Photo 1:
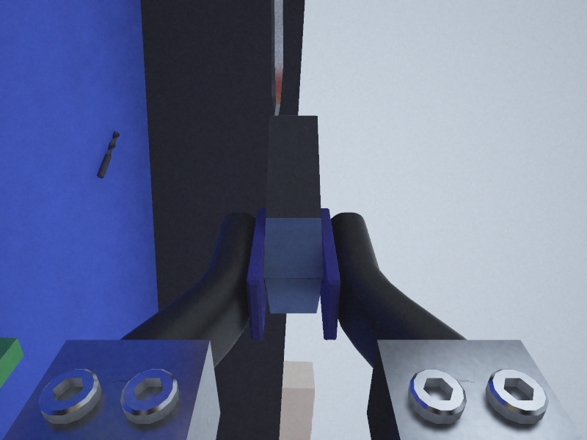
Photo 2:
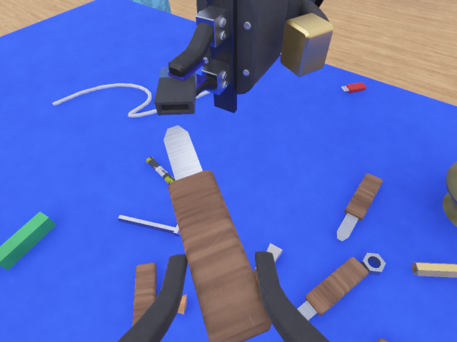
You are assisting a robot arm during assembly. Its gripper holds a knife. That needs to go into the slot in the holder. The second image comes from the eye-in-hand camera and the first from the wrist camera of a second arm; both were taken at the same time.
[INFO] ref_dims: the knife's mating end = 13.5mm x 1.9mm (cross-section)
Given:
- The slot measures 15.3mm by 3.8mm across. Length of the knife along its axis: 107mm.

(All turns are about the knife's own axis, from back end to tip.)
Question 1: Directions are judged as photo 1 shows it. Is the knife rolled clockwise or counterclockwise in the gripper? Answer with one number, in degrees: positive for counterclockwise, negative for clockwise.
-6

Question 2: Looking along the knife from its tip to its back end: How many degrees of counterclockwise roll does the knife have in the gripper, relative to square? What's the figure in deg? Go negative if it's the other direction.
-6

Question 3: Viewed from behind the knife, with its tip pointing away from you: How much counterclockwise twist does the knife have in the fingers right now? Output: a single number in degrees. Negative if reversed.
+6

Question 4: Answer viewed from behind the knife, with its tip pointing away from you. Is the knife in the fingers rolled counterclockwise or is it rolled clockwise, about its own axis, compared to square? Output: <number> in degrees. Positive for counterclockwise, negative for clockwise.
+6
